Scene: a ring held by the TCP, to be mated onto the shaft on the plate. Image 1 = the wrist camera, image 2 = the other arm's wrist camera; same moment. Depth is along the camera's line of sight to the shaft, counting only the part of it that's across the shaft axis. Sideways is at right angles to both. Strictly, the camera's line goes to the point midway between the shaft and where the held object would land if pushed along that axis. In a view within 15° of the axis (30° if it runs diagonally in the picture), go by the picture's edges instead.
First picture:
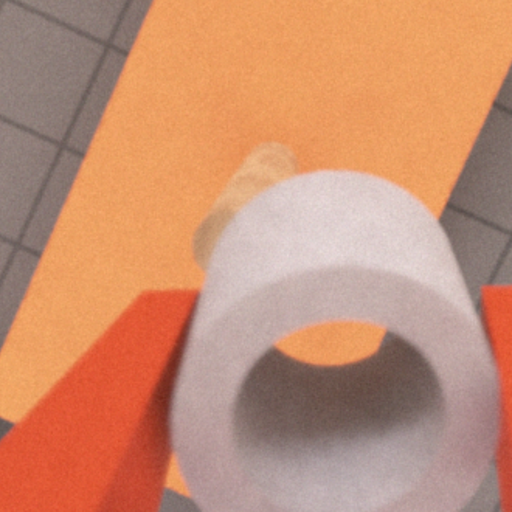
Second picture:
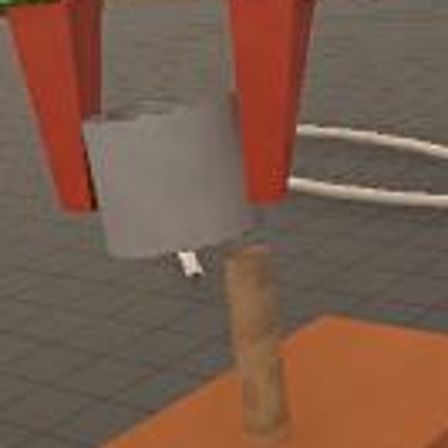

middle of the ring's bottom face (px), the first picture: [332, 289]
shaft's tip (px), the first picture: [227, 246]
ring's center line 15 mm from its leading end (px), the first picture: [337, 373]
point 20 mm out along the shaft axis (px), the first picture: [178, 333]
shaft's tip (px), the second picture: [245, 252]
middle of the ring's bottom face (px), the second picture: [185, 237]
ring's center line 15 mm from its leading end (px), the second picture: [166, 146]
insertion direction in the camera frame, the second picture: [0.13, 0.96, 0.23]
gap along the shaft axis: 1.7 mm
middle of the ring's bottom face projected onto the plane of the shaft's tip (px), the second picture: [186, 247]
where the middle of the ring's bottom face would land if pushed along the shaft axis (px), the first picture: [334, 282]
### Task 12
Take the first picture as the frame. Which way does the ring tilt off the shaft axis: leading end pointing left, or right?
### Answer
left
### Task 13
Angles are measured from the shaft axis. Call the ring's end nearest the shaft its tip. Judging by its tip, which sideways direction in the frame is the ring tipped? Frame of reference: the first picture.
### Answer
Left
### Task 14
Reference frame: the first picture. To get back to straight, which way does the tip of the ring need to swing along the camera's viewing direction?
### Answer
Away from the camera
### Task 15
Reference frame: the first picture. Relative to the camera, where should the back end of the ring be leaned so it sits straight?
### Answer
Toward the camera
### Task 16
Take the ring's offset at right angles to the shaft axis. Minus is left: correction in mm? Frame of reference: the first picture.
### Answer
-11.4 mm
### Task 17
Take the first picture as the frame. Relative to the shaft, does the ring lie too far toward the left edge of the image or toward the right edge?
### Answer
It lies too far toward the right edge.
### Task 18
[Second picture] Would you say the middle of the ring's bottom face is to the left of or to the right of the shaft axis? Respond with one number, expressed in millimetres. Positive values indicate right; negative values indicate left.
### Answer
-9.1
